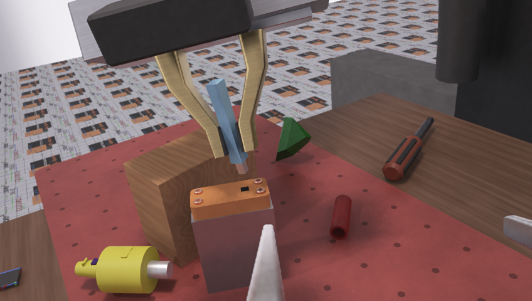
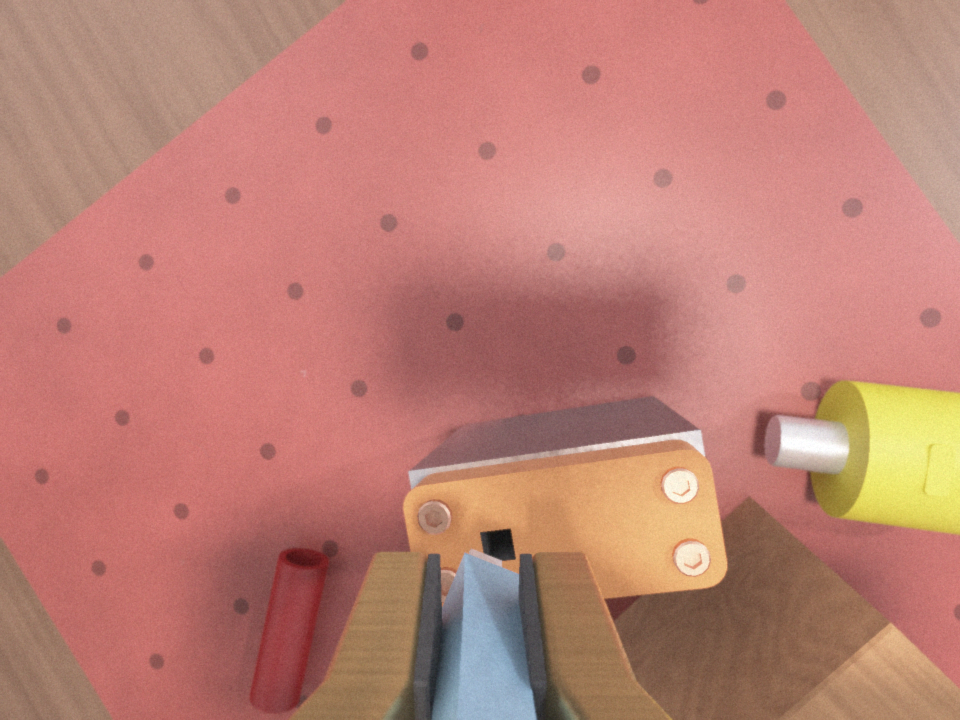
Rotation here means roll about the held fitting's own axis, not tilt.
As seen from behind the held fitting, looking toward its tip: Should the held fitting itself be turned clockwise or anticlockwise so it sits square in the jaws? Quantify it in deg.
anticlockwise, 22°
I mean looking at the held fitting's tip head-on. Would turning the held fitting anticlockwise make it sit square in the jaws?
no
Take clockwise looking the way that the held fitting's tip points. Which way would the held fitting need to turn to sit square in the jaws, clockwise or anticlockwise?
anticlockwise
